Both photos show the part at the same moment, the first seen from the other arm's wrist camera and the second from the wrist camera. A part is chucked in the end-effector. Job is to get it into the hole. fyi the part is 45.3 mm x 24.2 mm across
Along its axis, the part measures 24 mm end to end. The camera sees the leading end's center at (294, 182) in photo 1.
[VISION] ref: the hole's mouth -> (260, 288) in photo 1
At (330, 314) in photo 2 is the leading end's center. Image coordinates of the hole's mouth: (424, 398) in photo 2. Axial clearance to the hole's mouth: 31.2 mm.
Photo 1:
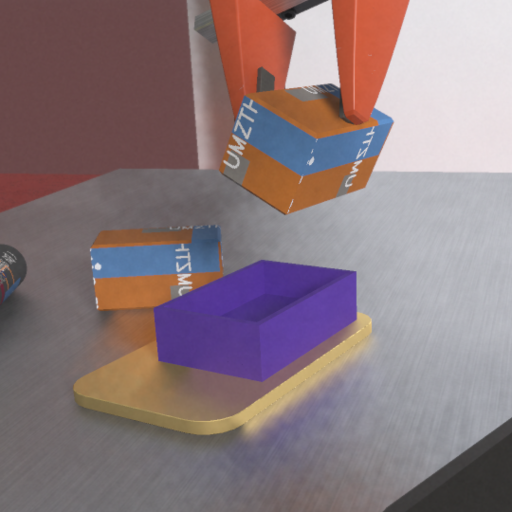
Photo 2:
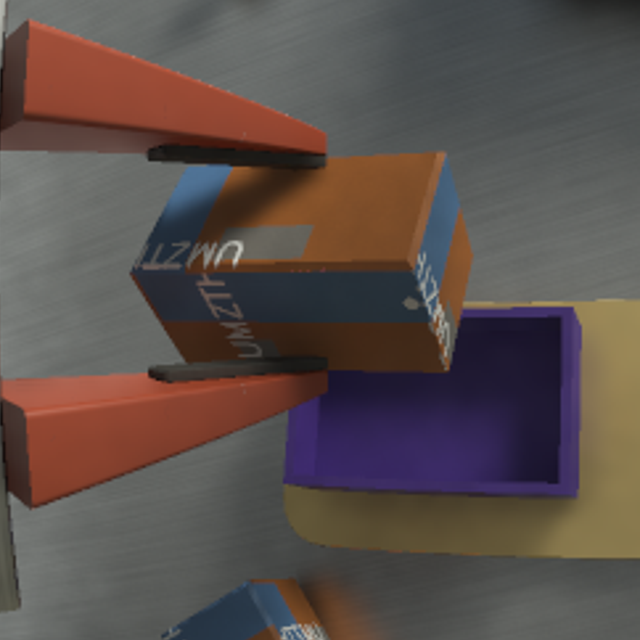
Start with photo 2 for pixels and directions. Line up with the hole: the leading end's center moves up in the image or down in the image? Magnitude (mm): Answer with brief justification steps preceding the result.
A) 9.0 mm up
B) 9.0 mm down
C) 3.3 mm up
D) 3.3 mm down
Leading end at (330, 314), hole at (424, 398)
Gap along the axis ≈ 31.2 mm
Pushed straight in, it lands at (387, 354)
Its miss has a component of 44.8 px up in the image
Scale that way ≈ 5.0 px/mm
Offset = 44.8 / 5.0 = 9.0 mm
Answer: B
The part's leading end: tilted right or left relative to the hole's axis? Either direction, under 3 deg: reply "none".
none
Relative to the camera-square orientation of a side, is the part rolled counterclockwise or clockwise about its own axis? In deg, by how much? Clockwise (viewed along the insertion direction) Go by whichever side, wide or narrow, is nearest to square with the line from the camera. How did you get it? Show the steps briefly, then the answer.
Across its leading end, its midline runs from (217, 314) to (456, 315)
Square to the camera, that would run from (212, 368) to (448, 261)
So it's rolled about 33° clockwise
Answer: clockwise, 33 deg
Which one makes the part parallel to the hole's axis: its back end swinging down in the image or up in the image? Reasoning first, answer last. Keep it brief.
Leading end at (330, 314)
20 mm back along its center line: (292, 228)
If it were straight, that would be at (281, 280)
The difference has a component of 55.4 px up in the image
At about 6.38 px/mm, that's 55.4 / 6.38 = 8.7 mm
Its back end leans asin(8.7 / 20) = 26° that way, so its leading end points down in the image
Answer: down
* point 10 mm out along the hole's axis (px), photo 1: (258, 256)
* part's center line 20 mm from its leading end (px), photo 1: (319, 120)
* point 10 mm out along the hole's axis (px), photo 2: (410, 389)
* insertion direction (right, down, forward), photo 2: [0.22, 0.30, 0.93]
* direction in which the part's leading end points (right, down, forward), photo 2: [0.18, 0.68, 0.71]
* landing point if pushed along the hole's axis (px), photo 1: (298, 284)
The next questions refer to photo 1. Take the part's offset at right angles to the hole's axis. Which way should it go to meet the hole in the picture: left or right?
Left
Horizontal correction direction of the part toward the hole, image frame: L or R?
L
